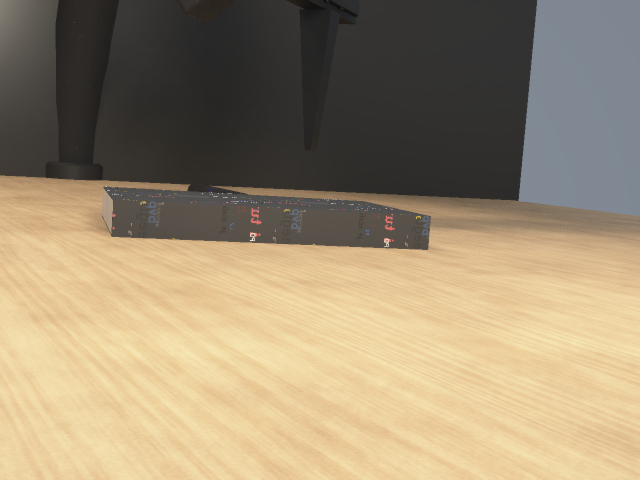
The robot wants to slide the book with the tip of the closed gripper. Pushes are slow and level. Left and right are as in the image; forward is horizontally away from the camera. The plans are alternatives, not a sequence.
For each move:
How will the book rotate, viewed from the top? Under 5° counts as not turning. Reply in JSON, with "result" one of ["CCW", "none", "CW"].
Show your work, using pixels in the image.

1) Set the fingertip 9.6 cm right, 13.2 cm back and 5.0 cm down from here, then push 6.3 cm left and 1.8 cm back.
Center of mass: (256, 216)
Path: (442, 234) to (352, 230)
Looking along the push, its line passes 0.1 cm right of the center of mass.
That leaves almost no lever to turn it.
Answer: {"result": "none"}

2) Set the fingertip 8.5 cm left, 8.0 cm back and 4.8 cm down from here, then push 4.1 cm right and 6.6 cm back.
Center of mass: (256, 216)
Path: (190, 206) to (237, 217)
The line of the push goes through the center of mass.
That leaves almost no lever to turn it.
Answer: {"result": "none"}

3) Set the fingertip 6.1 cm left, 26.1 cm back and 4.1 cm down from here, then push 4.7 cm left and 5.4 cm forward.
Center of mass: (256, 216)
Path: (188, 219) to (123, 206)
Looking along the push, its line passes 8.3 cm left of the center of mass.
Pushing on the left turns it clockwise.
Answer: {"result": "CW"}

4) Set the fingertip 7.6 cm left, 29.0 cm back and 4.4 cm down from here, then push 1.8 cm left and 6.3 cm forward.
Center of mass: (256, 216)
Path: (149, 226) to (138, 214)
Looking along the push, its line passes 7.8 cm left of the center of mass.
Pushing on the left turns it clockwise.
Answer: {"result": "CW"}

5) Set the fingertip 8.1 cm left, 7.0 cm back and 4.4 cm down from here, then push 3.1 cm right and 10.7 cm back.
Center of mass: (256, 216)
Path: (197, 201) to (222, 214)
Looking along the push, its line passes 2.2 cm right of the center of mass.
Pushing on the right turns it counterclockwise.
Answer: {"result": "CCW"}

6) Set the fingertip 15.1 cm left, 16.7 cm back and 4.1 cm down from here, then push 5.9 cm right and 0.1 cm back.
Center of mass: (256, 216)
Path: (69, 197) to (160, 204)
Looking along the push, its line passes 0.1 cm left of the center of mass.
That leaves almost no lever to turn it.
Answer: {"result": "none"}

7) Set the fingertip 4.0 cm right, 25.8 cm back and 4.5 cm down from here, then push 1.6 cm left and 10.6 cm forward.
Center of mass: (256, 216)
Path: (372, 237) to (339, 221)
Looking along the push, its line passes 5.6 cm right of the center of mass.
Pushing on the right turns it counterclockwise.
Answer: {"result": "CCW"}

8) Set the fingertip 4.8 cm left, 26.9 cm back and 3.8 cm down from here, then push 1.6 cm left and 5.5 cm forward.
Center of mass: (256, 216)
Path: (209, 215) to (194, 207)
Looking along the push, its line passes 4.5 cm left of the center of mass.
Pushing on the left turns it clockwise.
Answer: {"result": "CW"}
